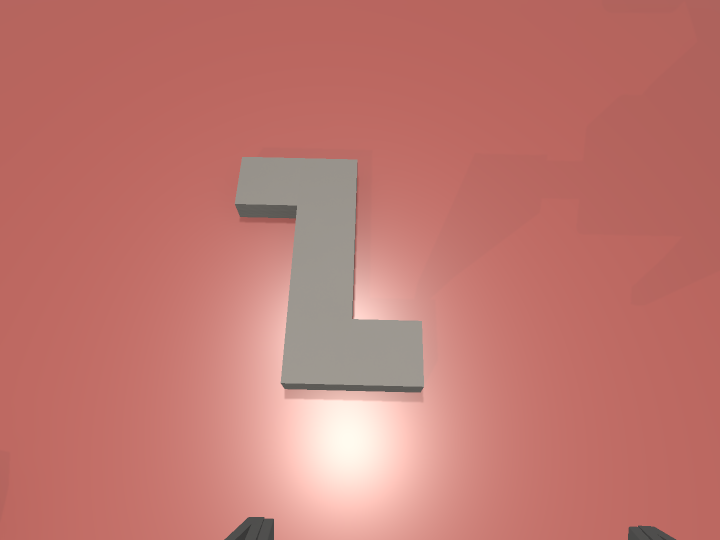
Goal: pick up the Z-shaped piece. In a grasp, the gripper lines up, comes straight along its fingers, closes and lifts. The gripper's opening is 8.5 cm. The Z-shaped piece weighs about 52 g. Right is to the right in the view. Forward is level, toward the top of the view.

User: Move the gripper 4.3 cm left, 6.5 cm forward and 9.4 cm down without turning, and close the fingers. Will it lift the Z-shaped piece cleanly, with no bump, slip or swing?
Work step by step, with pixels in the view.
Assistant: Open fingertips: (223, 361) and (403, 365)
Their height above the table: -1.7 cm
Way in: a finger hits the Z-shaped piece at (414, 386).
Answer: No

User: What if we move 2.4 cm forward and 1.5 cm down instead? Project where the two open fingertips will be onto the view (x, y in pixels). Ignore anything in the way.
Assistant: (288, 430) and (581, 437)

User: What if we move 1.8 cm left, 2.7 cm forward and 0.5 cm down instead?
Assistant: (218, 414) and (527, 421)

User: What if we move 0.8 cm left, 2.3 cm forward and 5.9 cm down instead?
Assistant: (282, 450) and (512, 456)
